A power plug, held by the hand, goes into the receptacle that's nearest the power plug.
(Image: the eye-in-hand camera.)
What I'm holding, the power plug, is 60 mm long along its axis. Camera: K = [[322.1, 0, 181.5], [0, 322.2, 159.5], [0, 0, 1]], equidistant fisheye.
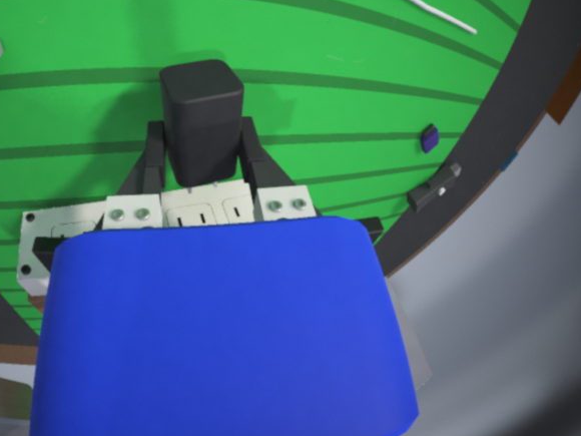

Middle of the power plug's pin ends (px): (201, 186)
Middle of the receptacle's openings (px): (191, 220)
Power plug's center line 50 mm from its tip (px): (200, 99)
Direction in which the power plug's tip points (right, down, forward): [0.05, 0.70, 0.71]
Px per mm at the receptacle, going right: 1.8
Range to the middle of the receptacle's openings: 17.6 cm
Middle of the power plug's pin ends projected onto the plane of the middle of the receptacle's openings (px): (198, 218)
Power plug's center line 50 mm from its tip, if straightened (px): (207, 98)
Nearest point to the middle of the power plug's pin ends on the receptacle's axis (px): (193, 188)

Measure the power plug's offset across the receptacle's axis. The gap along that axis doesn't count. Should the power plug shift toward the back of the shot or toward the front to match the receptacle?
Toward the front

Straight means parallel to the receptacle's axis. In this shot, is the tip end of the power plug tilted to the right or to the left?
It's tilted to the right.

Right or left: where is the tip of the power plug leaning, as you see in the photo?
right

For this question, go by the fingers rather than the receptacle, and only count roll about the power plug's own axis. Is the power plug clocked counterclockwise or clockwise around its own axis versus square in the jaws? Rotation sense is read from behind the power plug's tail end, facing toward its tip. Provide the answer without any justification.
Counterclockwise

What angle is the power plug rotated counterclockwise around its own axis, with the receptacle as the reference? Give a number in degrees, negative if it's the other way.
3

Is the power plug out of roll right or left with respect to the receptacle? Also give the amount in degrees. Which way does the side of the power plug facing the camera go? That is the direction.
Right, 3°
